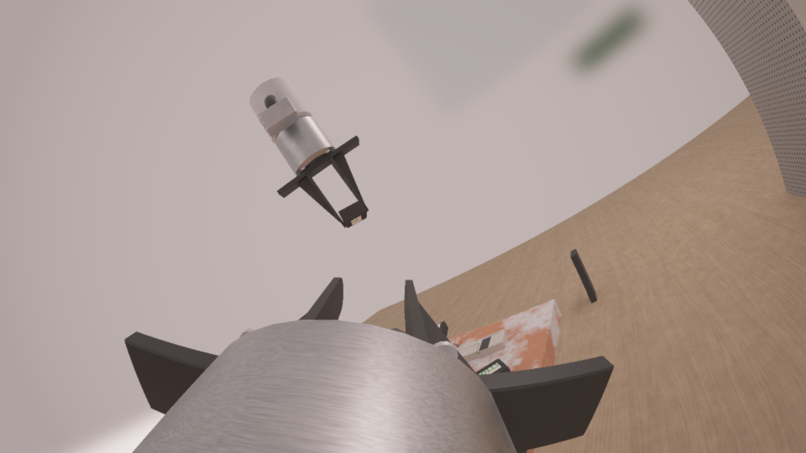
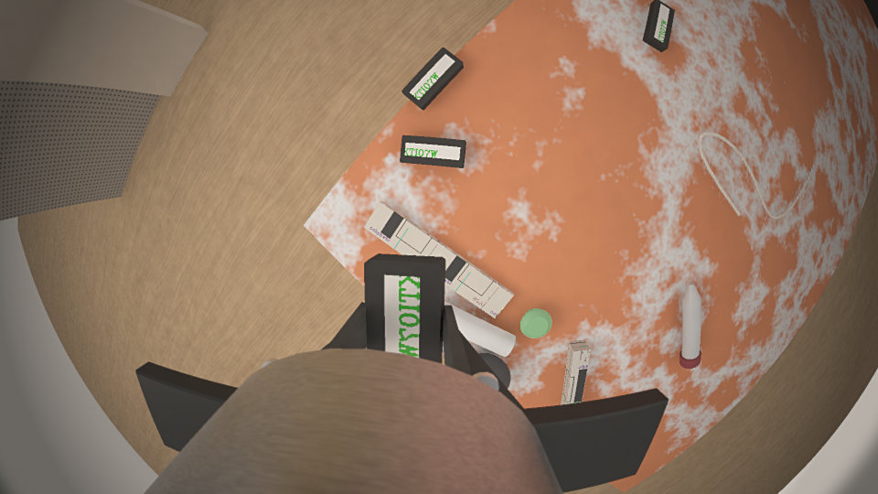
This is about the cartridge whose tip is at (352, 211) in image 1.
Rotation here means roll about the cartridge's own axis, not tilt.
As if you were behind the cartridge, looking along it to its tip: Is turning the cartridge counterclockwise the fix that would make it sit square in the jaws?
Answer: no

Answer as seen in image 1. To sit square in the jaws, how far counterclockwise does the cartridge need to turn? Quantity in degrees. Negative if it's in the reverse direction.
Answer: 7.6
